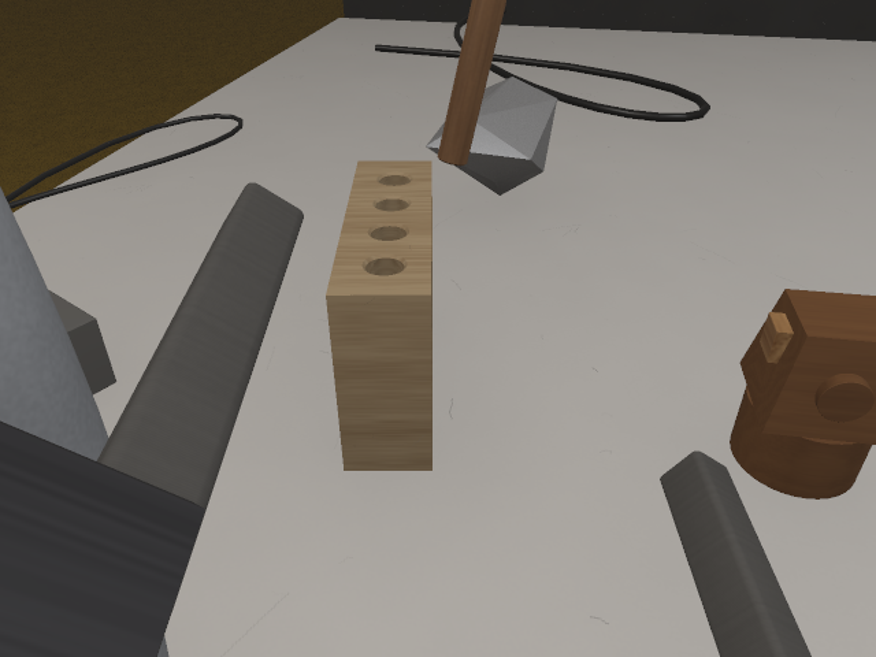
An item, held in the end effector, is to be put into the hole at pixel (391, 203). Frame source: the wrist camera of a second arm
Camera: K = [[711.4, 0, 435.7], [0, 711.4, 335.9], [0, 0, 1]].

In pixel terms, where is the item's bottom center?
(451, 161)

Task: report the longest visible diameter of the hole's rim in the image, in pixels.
33

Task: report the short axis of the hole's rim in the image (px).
14

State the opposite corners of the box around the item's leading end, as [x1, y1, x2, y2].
[438, 156, 464, 165]

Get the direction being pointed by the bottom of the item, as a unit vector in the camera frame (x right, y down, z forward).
[-0.21, 0.85, 0.48]

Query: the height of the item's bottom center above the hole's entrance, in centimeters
1.0

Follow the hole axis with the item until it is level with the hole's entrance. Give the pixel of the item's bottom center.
(451, 199)

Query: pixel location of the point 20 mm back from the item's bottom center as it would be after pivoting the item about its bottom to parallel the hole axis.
(452, 75)

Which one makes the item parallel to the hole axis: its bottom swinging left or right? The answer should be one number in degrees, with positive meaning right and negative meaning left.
12.5

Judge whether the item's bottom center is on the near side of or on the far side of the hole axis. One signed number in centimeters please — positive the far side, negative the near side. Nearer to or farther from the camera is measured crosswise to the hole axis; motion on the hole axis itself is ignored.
0.2

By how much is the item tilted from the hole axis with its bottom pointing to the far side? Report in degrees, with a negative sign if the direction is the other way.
-4.8

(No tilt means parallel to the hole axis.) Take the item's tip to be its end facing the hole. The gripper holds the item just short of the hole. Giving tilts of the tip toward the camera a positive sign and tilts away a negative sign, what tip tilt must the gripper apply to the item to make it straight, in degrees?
-4.8°

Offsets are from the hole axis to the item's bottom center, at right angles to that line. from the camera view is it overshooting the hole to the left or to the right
to the right
